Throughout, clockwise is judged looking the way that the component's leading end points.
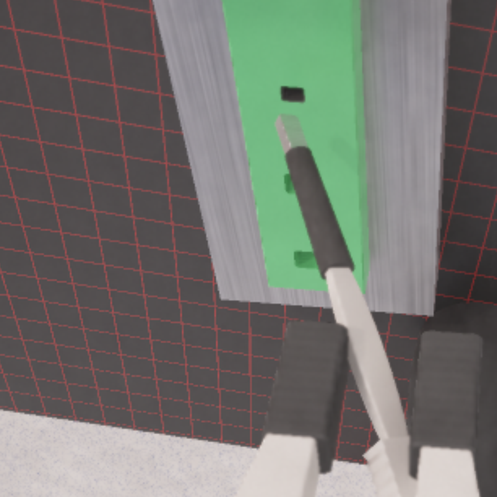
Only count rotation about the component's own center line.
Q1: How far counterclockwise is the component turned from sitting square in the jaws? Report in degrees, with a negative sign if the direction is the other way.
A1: -32
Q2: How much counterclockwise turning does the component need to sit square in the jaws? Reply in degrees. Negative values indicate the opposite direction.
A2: 32
